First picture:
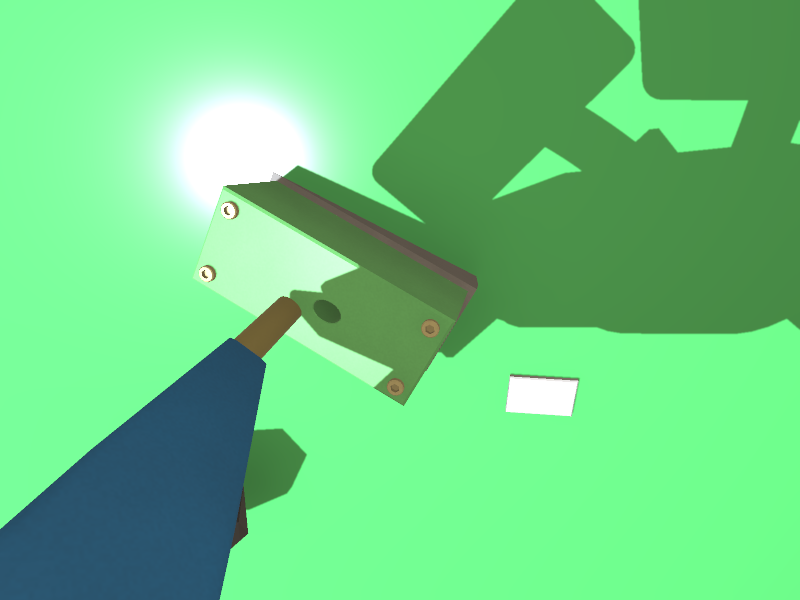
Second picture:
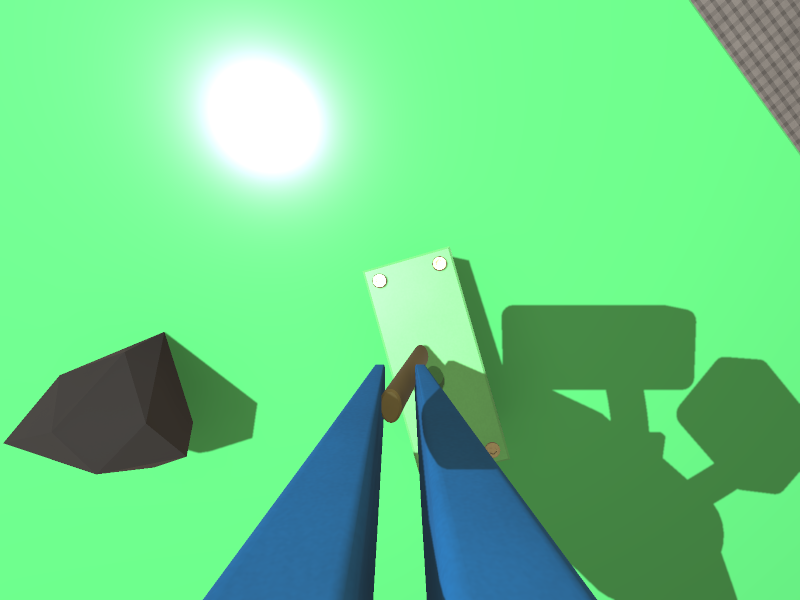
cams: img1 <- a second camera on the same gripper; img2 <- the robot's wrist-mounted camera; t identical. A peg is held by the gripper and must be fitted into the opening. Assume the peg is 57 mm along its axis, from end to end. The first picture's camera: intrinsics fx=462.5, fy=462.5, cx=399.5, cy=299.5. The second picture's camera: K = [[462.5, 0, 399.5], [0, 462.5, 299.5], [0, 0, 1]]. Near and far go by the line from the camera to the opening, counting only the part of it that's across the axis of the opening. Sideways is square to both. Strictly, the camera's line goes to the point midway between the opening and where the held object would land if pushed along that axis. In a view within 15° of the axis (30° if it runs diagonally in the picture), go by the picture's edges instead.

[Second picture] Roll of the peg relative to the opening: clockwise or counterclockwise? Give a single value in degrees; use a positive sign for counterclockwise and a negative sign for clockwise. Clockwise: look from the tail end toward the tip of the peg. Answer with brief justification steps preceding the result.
Across its tip, its midline runs from (414, 356) to (426, 356)
Matched to the opening, that would run from (415, 357) to (426, 354)
So it's rolled about 16° clockwise
Final answer: -16
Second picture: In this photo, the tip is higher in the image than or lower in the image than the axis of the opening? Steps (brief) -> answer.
Tip at (420, 356), opening at (434, 378)
Gap along the axis ≈ 4.1 mm
Pushed straight in, it lands at (421, 354)
Its miss has a component of 23.7 px toward the top of the picture
Scale that way ≈ 2.66 px/mm
Offset = 23.7 / 2.66 = 8.9 mm
Final answer: Higher
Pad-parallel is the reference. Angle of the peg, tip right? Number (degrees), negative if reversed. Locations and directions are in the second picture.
10
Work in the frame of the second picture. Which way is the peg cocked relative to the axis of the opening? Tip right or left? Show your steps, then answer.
Tip at (420, 356)
50 mm back along its center line: (395, 397)
If it were straight, that would be at (415, 377)
The difference has a component of 20.4 px left
At about 3.82 px/mm, that's 20.4 / 3.82 = 5.3 mm
Its tail end leans asin(5.3 / 50) = 6° that way, so its tip points right
Final answer: Right
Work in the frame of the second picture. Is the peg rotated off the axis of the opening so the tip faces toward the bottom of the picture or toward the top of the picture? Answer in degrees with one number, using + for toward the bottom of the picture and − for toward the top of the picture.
-6
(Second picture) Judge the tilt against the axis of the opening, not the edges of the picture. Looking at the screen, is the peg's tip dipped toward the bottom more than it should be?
No
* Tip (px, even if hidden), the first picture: (290, 306)
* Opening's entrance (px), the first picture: (326, 311)
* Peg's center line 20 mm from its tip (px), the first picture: (258, 338)
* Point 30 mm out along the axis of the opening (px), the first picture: (280, 347)
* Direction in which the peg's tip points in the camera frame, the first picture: [0.23, -0.43, 0.87]
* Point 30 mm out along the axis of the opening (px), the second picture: (435, 394)
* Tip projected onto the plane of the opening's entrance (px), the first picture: (296, 302)
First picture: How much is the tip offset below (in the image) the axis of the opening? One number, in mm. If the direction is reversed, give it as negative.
-7.9
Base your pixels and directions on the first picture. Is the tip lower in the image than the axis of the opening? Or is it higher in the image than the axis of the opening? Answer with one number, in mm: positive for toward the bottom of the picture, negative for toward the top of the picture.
-7.9
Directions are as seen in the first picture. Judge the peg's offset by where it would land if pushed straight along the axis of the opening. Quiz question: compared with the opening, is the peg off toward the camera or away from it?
Away from it
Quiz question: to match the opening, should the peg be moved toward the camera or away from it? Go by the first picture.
Toward it
